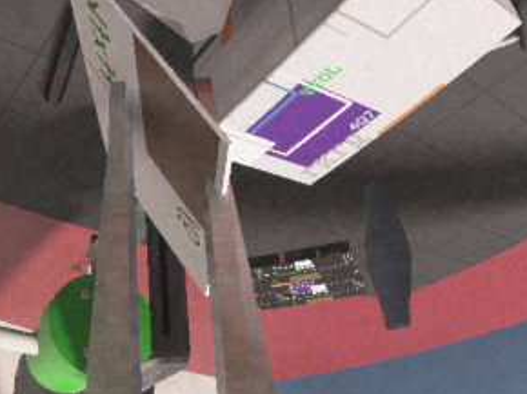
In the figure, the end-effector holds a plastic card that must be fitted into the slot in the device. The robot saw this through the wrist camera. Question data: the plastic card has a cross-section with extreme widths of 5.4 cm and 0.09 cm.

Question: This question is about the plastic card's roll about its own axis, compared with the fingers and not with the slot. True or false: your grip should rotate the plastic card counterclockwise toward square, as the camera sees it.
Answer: False
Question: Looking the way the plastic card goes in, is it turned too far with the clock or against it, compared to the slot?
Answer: Against it
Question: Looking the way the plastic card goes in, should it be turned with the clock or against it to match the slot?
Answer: With it
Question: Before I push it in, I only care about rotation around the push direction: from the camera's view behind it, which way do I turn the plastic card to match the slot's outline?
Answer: Clockwise
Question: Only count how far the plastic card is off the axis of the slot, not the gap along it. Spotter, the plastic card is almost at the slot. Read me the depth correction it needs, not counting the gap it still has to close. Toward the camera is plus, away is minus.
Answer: -4.8 mm
